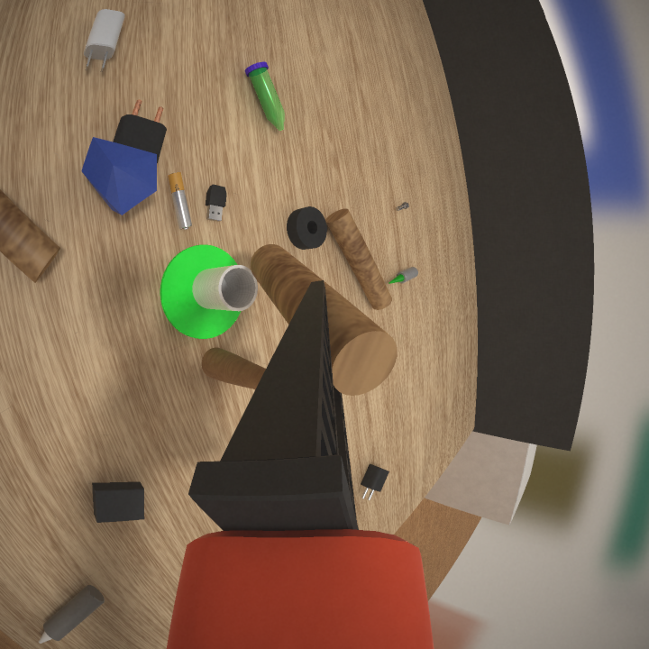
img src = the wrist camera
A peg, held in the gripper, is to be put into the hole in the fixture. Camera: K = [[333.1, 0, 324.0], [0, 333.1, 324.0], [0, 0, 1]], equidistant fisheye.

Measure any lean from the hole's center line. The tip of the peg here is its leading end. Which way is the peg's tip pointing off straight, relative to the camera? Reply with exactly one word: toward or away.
away

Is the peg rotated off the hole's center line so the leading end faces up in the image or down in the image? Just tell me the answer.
Up

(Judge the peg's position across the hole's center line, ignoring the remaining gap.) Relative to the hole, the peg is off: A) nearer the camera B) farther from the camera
B

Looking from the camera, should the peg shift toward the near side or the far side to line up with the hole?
Near side
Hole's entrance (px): (238,288)
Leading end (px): (270,263)
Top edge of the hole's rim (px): (237,267)
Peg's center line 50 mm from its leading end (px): (294,289)
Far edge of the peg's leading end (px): (288,265)
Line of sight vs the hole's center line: 32 degrees
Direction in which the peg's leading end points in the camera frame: [-0.41, -0.44, 0.80]
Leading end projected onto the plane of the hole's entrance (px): (256,265)
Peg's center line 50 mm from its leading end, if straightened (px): (323,258)
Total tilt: 29 degrees
